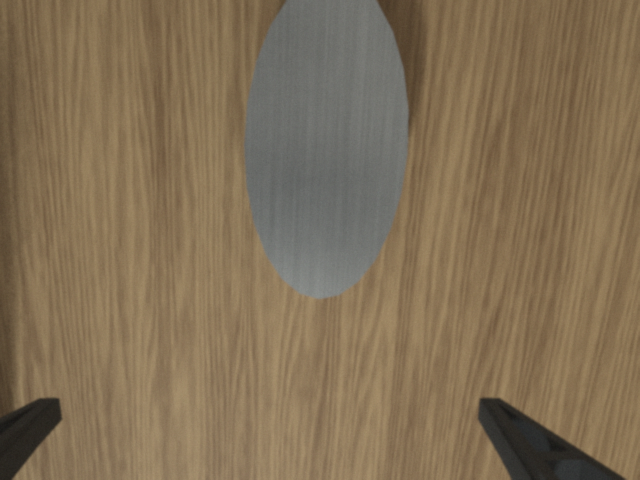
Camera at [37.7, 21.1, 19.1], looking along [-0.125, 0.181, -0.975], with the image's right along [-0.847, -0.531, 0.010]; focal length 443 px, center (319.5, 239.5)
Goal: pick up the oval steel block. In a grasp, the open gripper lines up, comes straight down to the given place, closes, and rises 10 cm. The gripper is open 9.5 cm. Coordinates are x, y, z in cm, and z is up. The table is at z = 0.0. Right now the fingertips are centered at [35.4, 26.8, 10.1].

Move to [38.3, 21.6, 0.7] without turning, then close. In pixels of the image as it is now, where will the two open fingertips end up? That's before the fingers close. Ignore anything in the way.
[179, 141] and [412, 142]

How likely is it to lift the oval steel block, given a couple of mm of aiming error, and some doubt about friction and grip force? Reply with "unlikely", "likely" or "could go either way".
likely

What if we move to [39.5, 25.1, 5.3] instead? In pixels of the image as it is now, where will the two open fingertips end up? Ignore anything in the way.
[46, 215] and [350, 216]

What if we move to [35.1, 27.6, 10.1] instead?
[54, 441] and [464, 441]

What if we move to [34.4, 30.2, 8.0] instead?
[82, 472] and [410, 471]

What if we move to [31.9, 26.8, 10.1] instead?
[196, 477] and [595, 476]

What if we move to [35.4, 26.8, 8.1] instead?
[102, 364] and [452, 365]

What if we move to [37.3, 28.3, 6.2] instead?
[53, 343] and [357, 344]

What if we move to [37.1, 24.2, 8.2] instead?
[83, 255] and [456, 256]
